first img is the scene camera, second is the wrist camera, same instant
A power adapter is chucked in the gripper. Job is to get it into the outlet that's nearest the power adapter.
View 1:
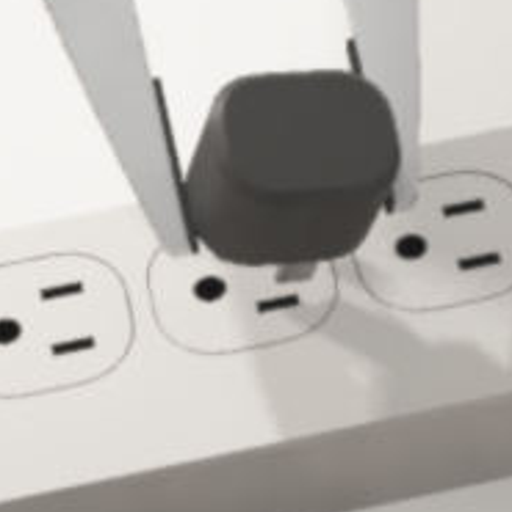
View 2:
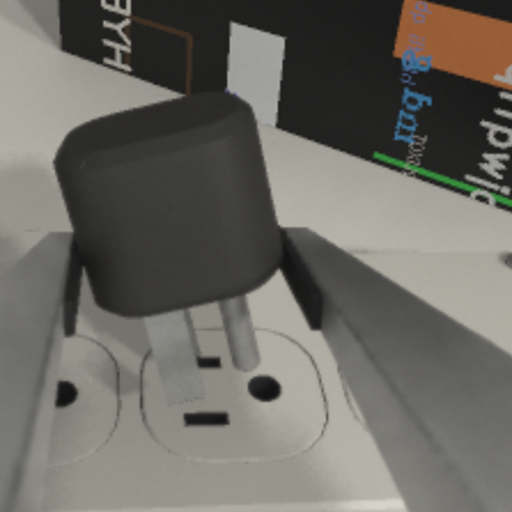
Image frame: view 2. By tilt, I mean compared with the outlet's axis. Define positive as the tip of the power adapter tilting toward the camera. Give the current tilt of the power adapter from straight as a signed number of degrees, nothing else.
14
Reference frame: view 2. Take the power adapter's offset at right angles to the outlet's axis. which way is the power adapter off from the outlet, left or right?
left
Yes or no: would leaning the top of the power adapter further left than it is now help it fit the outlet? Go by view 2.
no
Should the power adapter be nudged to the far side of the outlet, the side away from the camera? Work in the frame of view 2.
Yes
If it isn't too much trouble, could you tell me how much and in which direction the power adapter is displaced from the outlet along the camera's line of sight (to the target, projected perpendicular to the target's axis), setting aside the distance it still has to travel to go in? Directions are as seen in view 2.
2 mm toward the camera
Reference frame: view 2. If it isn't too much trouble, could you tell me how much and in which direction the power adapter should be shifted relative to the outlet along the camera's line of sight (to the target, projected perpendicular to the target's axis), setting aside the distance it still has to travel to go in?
2 mm away from the camera
